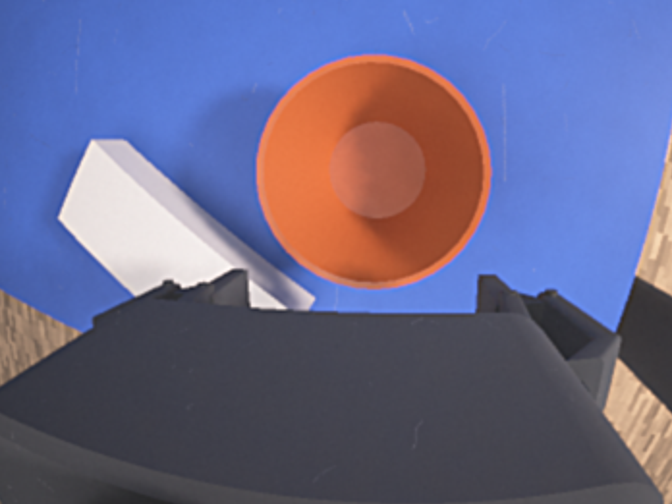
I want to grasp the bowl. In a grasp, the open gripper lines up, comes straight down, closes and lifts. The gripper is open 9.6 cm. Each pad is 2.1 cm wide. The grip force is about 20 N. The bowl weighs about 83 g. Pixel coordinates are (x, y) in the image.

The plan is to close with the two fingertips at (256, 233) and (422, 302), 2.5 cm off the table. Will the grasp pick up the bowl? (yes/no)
no
